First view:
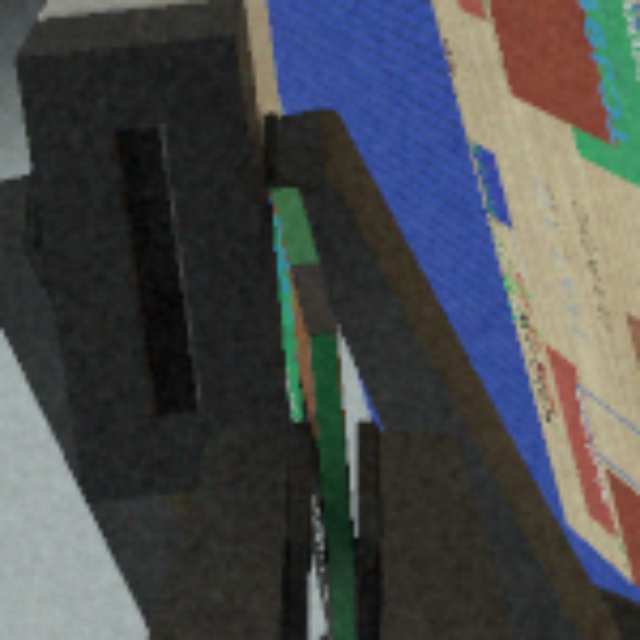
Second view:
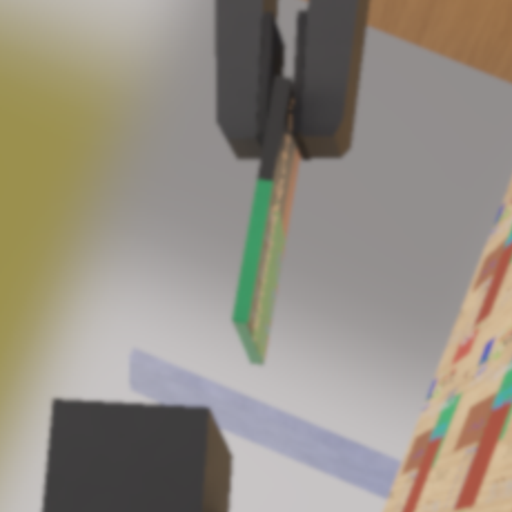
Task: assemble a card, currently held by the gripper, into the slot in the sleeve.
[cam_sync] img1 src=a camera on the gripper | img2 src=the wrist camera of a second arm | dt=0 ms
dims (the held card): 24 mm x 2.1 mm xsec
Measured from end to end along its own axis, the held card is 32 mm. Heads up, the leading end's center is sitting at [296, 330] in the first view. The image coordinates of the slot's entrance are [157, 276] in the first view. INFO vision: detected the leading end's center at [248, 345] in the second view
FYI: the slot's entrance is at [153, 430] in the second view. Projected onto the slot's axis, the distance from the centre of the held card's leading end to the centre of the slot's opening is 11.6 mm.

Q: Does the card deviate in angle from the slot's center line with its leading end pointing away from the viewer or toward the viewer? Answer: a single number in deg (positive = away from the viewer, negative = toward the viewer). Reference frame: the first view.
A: 1

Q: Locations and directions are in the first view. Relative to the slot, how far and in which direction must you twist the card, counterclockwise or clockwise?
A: Twist it 2° counterclockwise.

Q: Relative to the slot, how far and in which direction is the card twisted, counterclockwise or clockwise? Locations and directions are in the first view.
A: It's twisted 2° clockwise.

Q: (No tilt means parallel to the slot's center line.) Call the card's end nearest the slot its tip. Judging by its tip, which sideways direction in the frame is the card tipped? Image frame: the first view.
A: Left

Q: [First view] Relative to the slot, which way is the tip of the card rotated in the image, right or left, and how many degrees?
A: Left, 6 degrees

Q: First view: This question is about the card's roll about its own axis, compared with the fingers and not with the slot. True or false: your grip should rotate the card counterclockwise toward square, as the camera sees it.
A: False

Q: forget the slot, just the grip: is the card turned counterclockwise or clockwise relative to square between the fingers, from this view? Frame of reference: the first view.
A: counterclockwise

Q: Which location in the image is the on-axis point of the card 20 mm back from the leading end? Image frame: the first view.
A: [319, 429]

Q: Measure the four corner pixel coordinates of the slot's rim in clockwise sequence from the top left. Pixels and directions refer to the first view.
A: [114, 134], [158, 129], [198, 413], [156, 417]

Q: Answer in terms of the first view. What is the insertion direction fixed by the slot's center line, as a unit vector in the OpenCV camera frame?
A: [0.00, -0.29, 0.96]

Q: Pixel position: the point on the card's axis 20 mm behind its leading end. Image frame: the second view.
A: [274, 199]

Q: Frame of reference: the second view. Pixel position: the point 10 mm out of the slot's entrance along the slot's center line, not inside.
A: [159, 355]

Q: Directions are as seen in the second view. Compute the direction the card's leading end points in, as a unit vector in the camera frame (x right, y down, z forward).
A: [-0.19, 0.97, -0.18]

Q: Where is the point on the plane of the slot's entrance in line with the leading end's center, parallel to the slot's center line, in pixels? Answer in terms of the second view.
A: [243, 433]

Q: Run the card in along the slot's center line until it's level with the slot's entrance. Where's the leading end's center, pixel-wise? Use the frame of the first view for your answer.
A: [299, 281]
